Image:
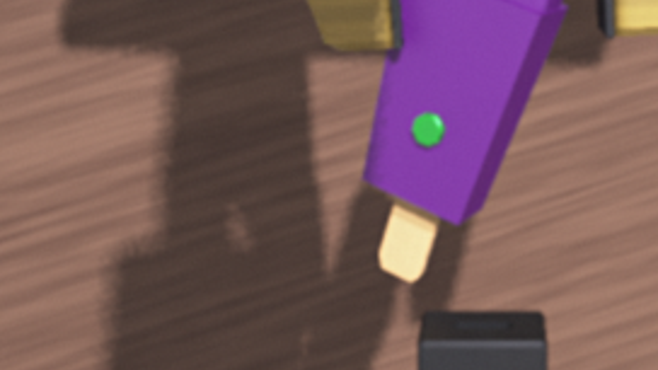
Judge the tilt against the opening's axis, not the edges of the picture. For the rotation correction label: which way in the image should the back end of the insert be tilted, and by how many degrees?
Left, 17°
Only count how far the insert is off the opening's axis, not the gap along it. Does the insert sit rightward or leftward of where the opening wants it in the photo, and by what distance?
Leftward, 8 mm
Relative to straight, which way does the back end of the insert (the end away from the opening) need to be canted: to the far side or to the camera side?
Far side
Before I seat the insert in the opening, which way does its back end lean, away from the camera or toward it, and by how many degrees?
Toward the camera, by 8 degrees.
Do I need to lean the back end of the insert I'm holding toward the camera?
No.
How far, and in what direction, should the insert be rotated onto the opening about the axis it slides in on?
22 degrees counterclockwise
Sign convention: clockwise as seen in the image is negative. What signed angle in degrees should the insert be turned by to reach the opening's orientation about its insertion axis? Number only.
22
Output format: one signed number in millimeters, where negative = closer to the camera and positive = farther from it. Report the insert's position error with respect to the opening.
7
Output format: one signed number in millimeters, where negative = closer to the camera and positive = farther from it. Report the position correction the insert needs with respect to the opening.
-7
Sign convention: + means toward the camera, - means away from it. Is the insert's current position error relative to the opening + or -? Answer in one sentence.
The error is -.
